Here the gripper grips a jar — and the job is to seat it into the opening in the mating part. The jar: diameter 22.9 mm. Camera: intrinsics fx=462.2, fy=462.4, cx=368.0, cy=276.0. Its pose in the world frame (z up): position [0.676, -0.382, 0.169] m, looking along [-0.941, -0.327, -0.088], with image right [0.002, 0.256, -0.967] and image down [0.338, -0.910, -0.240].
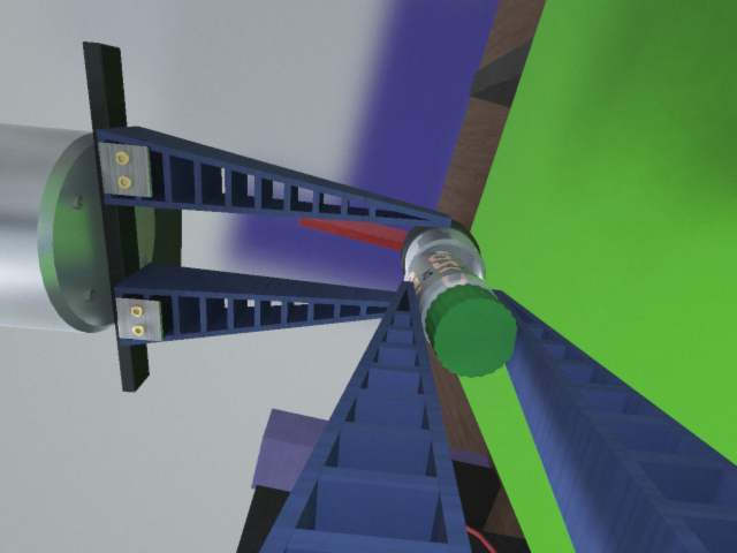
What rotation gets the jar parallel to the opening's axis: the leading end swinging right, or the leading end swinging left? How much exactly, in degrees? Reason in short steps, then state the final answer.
Leading end at (435, 281)
30 mm back along its center line: (456, 311)
If it were straight, that would be at (444, 317)
The difference has a component of 13.0 px right
At about 3.46 px/mm, that's 13.0 / 3.46 = 3.8 mm
Its rear end leans asin(3.8 / 30) = 7° that way, so its leading end points left
=> Right, 7°
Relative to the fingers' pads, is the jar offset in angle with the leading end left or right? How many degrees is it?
Left, 6°
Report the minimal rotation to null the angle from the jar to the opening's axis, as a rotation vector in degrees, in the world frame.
[0, -5, -5]
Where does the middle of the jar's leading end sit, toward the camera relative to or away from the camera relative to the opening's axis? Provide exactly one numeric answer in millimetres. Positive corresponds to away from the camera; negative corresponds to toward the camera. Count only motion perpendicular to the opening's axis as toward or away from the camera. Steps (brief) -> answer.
Leading end at (435, 281), opening at (446, 277)
Gap along the axis ≈ 5.0 mm
Pushed straight in, it lands at (433, 276)
Its miss has a component of 4.5 px toward the camera
Scale that way ≈ 2.57 px/mm
Offset = 4.5 / 2.57 = 1.8 mm
=> -1.8
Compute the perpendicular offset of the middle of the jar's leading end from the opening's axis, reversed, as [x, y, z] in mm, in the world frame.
[0.2, 0.8, -4.5]
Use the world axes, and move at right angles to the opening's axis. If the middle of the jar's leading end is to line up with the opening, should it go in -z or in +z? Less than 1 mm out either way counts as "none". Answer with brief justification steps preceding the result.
Move right ≈ 4.2 mm, along [0.04, 0.55, -0.83]
Move away from the camera ≈ 1.8 mm, along [0.01, -0.83, -0.55]
z: 4.2 × -0.83 + 1.8 × -0.55 = -4.5 mm
=> -z
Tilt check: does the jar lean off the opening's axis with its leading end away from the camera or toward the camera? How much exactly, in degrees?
Away, 1°
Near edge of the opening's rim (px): (437, 247)
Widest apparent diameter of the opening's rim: 67 px
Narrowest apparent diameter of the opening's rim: 61 px
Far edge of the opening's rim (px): (455, 306)
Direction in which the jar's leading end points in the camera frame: [-0.07, -0.29, 0.96]
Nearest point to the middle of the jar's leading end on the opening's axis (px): (447, 282)
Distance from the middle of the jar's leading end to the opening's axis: 4.6 mm
